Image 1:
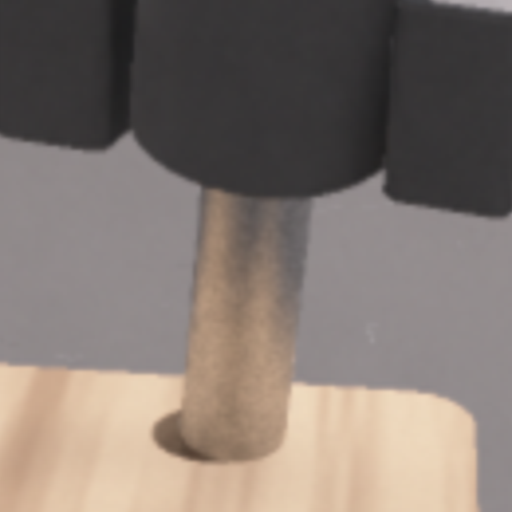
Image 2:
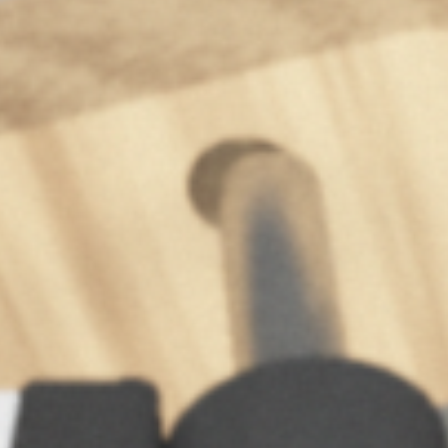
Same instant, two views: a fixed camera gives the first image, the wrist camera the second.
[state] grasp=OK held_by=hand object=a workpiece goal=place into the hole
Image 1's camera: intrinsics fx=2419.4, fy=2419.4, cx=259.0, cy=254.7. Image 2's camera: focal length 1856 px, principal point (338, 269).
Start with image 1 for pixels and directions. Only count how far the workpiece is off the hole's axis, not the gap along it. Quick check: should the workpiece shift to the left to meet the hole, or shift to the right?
It should shift to the left.

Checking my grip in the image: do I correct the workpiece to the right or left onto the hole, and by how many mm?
Left, 1.8 mm

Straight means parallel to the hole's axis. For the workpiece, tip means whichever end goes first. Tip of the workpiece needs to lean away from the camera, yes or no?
No

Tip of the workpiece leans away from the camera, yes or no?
Yes

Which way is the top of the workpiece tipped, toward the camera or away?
toward

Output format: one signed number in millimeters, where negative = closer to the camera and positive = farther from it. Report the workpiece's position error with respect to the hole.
-0.7

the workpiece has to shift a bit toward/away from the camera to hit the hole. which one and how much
away, 0.7 mm

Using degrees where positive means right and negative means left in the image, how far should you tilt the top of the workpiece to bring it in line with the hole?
-2.8°

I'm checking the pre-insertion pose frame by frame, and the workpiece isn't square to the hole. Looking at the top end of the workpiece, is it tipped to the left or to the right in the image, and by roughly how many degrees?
To the right, about 2.8°

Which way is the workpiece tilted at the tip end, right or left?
Left
